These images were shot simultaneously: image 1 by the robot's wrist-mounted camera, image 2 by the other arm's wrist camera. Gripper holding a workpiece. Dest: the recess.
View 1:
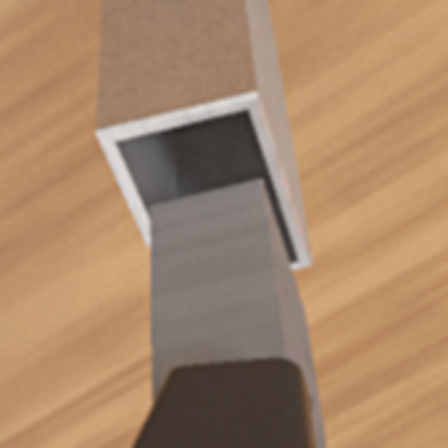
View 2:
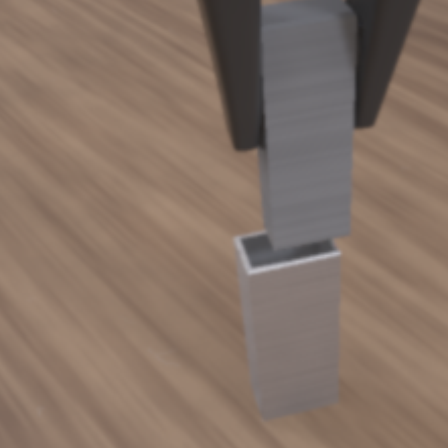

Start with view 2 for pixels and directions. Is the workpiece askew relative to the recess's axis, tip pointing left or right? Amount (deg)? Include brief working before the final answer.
Tip at (306, 232)
50 mm back along its center line: (300, 23)
If it were straight, that would be at (300, 23)
The difference has a component of 0.0 px left
At about 5.02 px/mm, that's 0.0 / 5.02 = 0.0 mm
Its back end leans asin(0.0 / 50) = 0° that way
Answer: 0°
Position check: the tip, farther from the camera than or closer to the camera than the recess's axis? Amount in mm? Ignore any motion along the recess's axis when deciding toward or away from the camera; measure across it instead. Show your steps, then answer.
View 2: tip at (306, 232), recess at (286, 244)
View 1: tip at (231, 256), recess at (213, 205)
Let g be the gap along the axis, d the offset away from view 2's camera, and s the offset to the right in view 2
s ≈ 5.2 mm
In view 2 it looks 2.6 mm out along the axis: 0.8 g + 0.6 d - 0.01 s = 2.6
In view 1 it looks 1.4 mm across the axis (right is positive): 1.0 d - 0.05 s = 1.4
Solving: g = 2.1 mm, d = 1.7 mm
Answer: farther, 1.7 mm
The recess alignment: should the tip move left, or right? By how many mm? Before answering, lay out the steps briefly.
Tip at (306, 232), recess at (286, 244)
Gap along the axis ≈ 2.1 mm
Pushed straight in, it lands at (306, 239)
Its miss has a component of 20.5 px right
Scale that way ≈ 3.94 px/mm
Offset = 20.5 / 3.94 = 5.2 mm
Answer: left, 5.2 mm
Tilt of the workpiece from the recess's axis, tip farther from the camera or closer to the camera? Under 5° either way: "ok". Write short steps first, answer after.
If it were straight, the workpiece would be seen about 54° from end-on
It's seen about 54° from end-on
Its back end leans 54 - 54 = 0°
Answer: ok
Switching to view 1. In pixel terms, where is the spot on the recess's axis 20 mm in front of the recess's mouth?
(225, 361)
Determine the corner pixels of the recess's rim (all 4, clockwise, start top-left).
(113, 141), (248, 108), (299, 261), (181, 292)
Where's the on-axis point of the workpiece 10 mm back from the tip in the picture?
(238, 330)
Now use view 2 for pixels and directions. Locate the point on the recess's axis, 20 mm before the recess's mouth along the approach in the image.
(282, 173)
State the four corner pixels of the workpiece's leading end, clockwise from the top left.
(267, 228), (334, 215), (346, 236), (276, 250)
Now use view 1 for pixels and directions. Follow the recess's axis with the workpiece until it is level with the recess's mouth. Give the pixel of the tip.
(230, 242)
